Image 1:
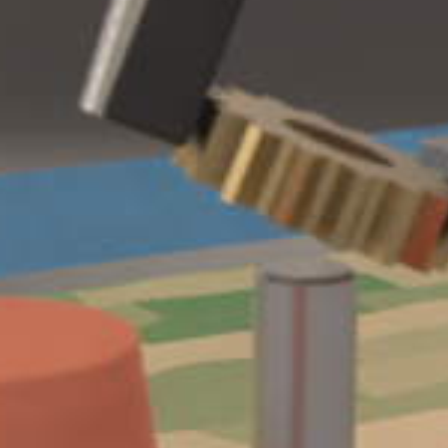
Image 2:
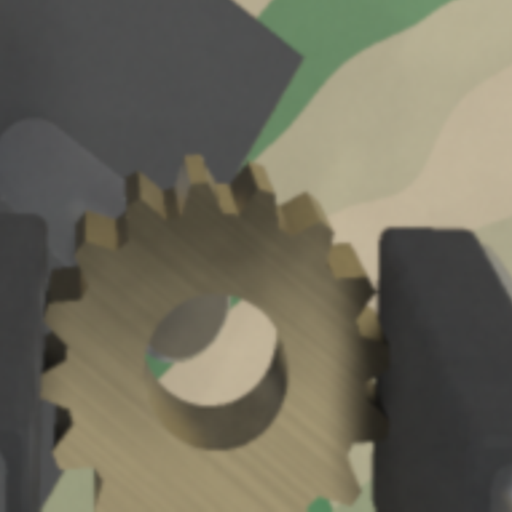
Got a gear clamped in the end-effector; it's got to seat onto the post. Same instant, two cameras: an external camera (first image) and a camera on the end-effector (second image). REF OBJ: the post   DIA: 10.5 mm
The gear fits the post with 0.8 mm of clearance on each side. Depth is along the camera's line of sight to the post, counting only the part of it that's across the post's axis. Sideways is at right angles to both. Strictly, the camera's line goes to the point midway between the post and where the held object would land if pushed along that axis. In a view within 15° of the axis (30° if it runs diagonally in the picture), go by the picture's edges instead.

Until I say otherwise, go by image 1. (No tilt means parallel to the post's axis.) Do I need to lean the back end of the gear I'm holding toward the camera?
Yes.
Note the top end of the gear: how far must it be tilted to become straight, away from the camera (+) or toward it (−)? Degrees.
-2°
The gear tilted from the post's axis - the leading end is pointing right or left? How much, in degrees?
left, 21 degrees
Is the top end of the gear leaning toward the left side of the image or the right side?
Right side
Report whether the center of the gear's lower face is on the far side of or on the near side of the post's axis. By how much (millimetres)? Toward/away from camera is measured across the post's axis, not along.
far side, 0.2 mm
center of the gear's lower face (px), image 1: (309, 212)
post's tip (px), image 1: (306, 267)
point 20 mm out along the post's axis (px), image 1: (309, 68)
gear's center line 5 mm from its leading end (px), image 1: (328, 166)
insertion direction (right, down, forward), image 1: [-0.02, 0.99, 0.12]
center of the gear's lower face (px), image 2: (208, 331)
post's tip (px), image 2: (184, 304)
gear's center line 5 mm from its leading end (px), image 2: (213, 357)
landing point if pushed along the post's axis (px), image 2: (181, 306)
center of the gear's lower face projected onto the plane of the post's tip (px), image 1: (308, 267)
